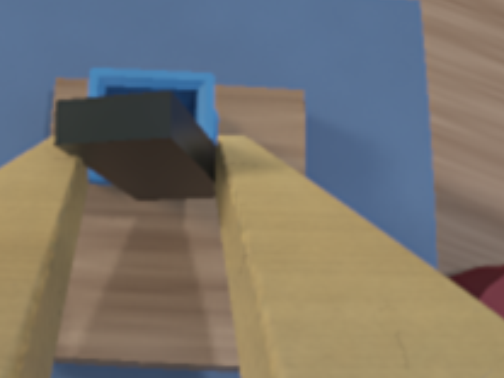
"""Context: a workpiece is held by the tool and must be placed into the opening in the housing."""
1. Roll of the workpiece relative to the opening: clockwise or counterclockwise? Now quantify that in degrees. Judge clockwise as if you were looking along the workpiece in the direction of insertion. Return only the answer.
counterclockwise, 1°
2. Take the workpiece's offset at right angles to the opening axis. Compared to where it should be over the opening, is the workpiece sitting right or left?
right
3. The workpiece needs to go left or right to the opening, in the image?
Left
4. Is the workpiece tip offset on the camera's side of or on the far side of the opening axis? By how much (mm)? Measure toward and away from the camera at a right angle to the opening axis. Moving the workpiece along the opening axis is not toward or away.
camera's side, 13.9 mm
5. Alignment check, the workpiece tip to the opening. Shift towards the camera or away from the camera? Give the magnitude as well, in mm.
away, 13.9 mm
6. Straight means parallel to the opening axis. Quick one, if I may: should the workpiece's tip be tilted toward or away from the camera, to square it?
Toward
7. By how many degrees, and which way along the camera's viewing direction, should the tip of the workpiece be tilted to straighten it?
7° toward the camera
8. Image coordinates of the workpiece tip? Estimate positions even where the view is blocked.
[183, 181]
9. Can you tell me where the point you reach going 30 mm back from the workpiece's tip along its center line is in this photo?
[124, 129]
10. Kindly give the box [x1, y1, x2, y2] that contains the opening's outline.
[102, 82, 198, 124]
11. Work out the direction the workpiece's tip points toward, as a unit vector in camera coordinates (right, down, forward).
[0.30, 0.19, 0.93]
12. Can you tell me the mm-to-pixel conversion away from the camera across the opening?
5.6
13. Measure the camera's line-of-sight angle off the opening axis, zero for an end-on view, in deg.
23°
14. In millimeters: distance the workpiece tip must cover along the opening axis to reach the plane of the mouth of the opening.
2.5 mm
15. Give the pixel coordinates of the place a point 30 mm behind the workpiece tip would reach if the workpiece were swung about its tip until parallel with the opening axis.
[193, 105]
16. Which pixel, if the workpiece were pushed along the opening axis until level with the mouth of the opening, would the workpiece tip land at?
[182, 186]
